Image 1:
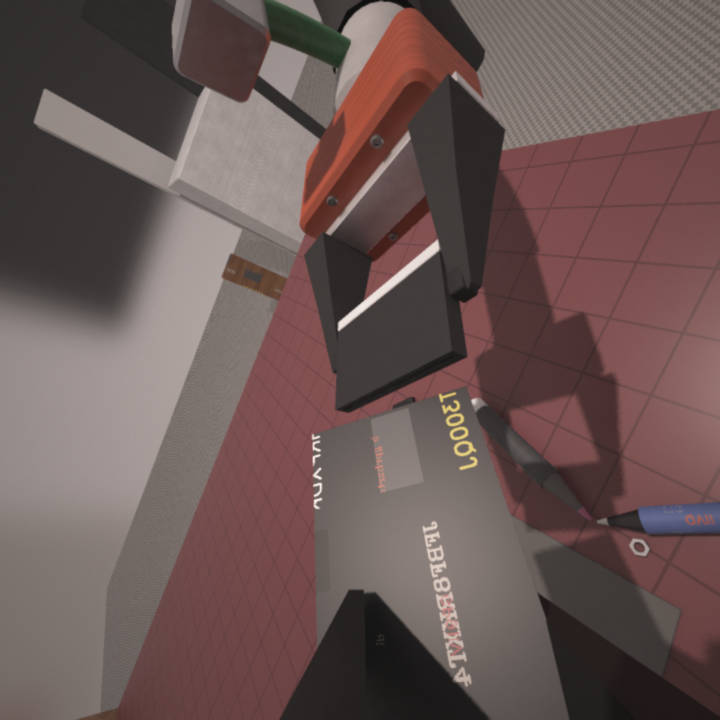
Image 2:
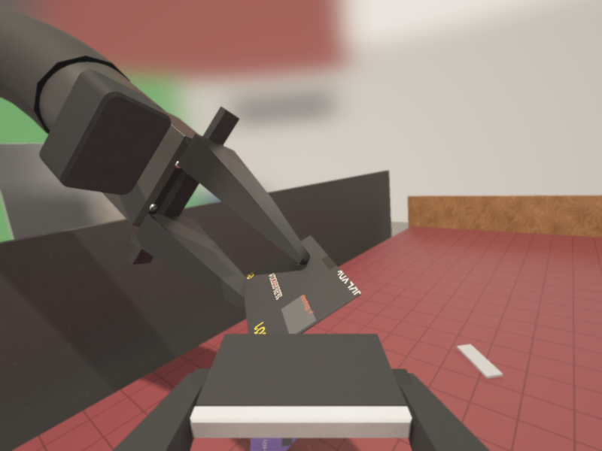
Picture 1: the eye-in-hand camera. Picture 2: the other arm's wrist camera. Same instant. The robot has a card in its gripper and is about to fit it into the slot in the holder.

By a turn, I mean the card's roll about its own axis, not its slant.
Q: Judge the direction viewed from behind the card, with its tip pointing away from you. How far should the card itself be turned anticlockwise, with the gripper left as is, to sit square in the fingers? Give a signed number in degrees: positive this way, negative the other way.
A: -25
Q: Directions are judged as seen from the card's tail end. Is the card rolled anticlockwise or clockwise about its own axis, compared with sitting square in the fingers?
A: anticlockwise
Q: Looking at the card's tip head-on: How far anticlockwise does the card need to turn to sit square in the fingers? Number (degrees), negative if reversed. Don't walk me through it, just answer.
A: 25
